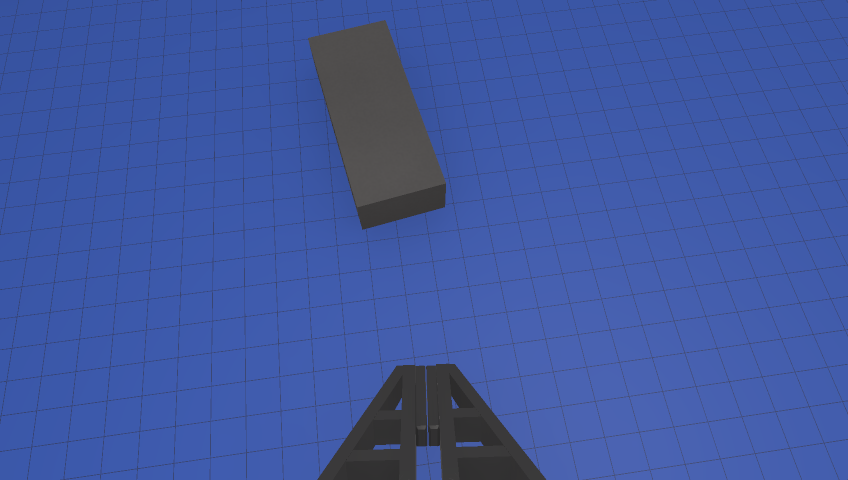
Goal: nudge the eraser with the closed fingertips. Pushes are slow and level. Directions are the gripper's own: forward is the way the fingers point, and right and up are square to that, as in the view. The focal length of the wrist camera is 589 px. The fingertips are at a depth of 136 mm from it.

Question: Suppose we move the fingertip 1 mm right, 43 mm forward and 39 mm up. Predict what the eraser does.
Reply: It slides, and turns counterclockwise by about 5° (seen from above).

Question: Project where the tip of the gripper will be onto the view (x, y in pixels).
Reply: (424, 160)

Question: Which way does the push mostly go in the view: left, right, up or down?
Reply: up

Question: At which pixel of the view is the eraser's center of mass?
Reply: (374, 120)
